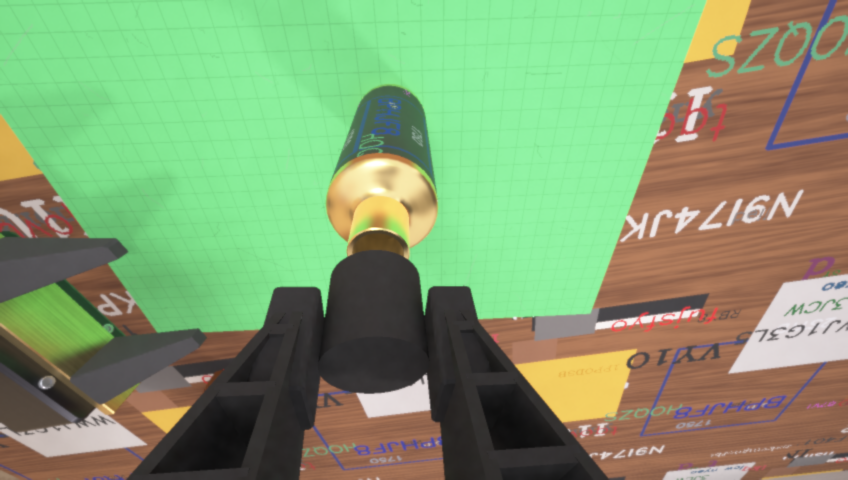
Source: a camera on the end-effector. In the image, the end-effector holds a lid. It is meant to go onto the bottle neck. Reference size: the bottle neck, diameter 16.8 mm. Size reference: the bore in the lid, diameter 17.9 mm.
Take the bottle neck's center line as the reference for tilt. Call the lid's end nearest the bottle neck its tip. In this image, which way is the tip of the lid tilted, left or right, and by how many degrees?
Left, 4 degrees

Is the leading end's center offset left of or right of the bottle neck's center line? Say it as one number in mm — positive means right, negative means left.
0.1

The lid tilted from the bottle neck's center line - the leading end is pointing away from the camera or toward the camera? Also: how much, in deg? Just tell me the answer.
Toward, 5 degrees

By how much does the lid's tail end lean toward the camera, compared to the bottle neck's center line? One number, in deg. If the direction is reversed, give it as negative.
-5
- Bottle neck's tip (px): (378, 254)
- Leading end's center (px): (375, 281)
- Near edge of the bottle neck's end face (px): (380, 228)
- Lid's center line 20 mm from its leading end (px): (374, 355)
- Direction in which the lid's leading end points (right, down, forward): [-0.09, -0.66, 0.74]
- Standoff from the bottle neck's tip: 10.5 mm
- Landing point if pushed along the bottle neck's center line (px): (378, 254)
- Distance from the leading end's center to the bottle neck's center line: 0.1 mm
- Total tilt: 6 degrees
